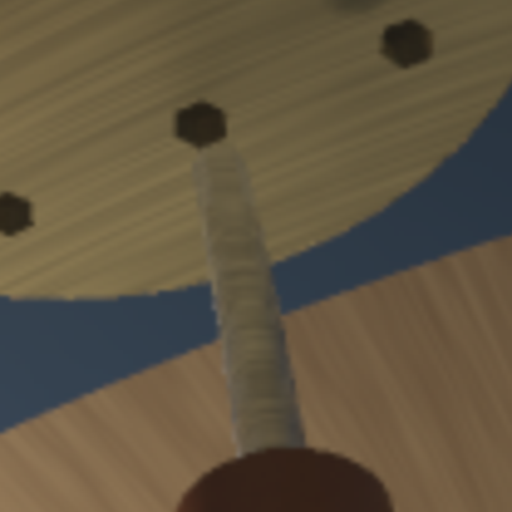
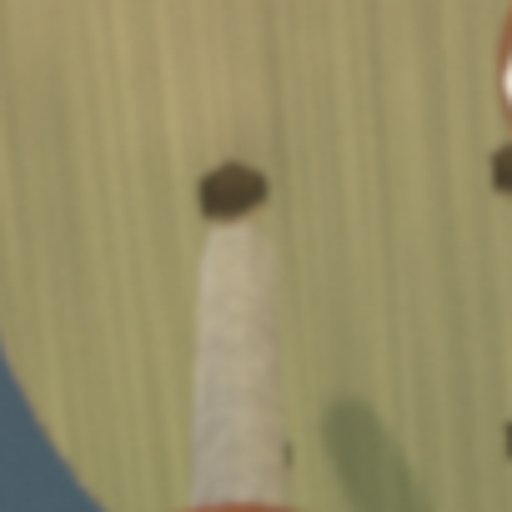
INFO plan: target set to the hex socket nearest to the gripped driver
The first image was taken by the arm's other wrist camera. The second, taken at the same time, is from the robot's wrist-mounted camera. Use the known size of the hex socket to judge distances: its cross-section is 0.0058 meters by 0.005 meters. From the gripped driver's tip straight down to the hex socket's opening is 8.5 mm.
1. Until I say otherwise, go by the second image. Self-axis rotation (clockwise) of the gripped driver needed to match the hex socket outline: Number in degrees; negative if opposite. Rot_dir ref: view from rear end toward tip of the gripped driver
-22

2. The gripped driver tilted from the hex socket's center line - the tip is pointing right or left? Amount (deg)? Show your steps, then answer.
Tip at (238, 253)
30 mm back along its center line: (239, 472)
If it were straight, that would be at (257, 485)
The difference has a component of 16.0 px left
At about 18.77 px/mm, that's 16.0 / 18.77 = 0.9 mm
Its rear end leans asin(0.9 / 30) = 2° that way, so its tip points right
Answer: 2° right
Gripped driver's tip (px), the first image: (218, 163)
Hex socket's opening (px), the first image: (200, 125)
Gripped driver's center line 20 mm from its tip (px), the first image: (243, 289)
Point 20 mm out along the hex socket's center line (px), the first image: (226, 230)
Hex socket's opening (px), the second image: (233, 196)
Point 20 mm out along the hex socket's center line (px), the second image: (243, 319)
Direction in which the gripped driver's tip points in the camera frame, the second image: [0.02, -0.24, 0.97]
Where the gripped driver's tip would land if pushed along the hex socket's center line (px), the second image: (234, 205)
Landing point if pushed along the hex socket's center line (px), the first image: (207, 122)
